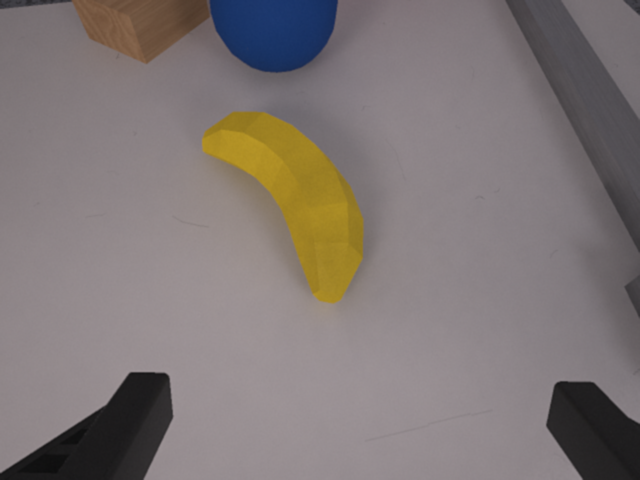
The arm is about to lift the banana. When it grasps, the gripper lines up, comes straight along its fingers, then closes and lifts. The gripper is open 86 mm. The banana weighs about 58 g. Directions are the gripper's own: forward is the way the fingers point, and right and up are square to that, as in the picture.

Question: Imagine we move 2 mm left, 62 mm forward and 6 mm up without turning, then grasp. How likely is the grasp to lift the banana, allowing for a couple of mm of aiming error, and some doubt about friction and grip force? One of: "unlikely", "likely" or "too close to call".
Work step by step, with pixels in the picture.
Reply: Open fingertips: (221, 272) and (462, 278)
Their height above the table: 27 mm
Way in: clear.
Between the pads: nothing. They close 14 mm short of it.
Answer: unlikely

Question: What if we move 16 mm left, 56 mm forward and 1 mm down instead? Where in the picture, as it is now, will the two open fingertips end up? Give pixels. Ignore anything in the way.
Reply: (178, 296) and (423, 302)

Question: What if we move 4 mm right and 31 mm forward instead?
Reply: (219, 329) and (509, 335)

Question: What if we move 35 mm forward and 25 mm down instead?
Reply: (214, 393) and (481, 399)

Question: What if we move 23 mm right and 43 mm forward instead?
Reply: (287, 312) and (554, 318)

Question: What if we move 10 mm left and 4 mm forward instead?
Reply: (134, 383) and (496, 391)

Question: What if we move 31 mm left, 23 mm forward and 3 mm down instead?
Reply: (90, 351) and (396, 358)

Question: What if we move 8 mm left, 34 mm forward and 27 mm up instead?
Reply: (175, 239) and (478, 246)

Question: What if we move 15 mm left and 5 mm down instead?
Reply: (108, 414) and (479, 422)
